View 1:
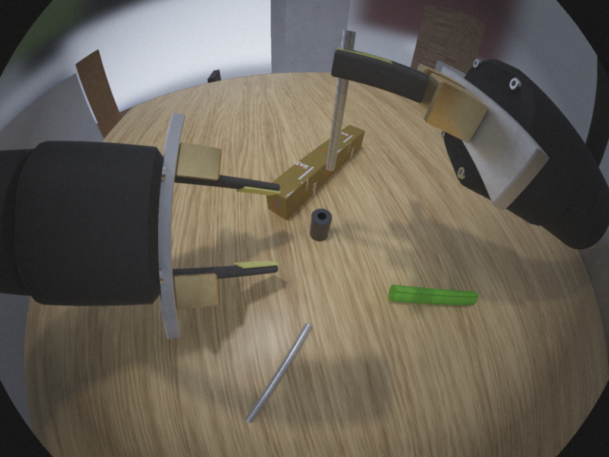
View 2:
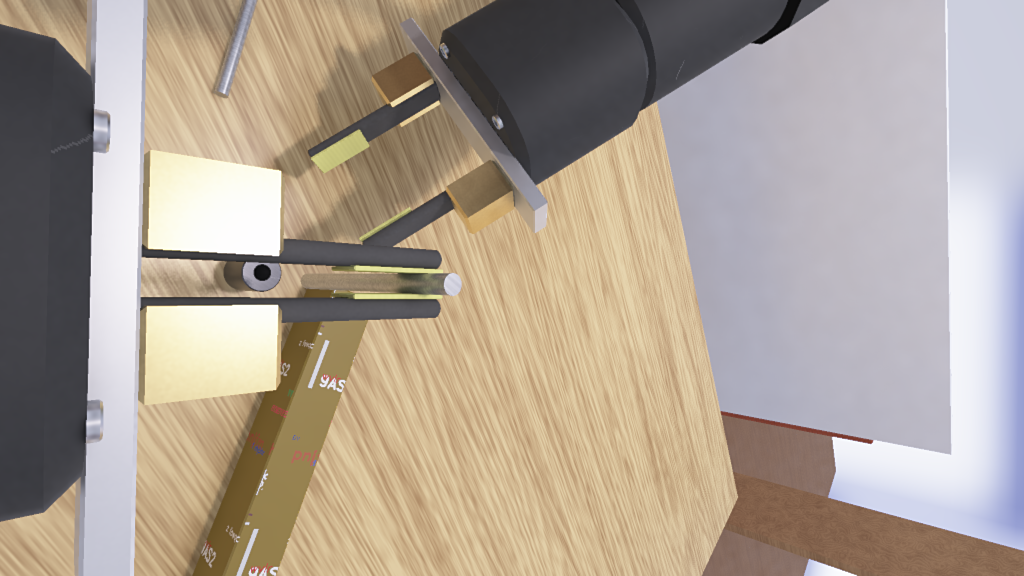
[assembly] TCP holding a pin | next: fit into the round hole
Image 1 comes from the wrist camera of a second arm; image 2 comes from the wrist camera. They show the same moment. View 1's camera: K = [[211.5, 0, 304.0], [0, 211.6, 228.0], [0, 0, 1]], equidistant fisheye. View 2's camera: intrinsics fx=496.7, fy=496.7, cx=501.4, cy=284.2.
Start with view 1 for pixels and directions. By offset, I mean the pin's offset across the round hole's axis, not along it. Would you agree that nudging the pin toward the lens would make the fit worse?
No
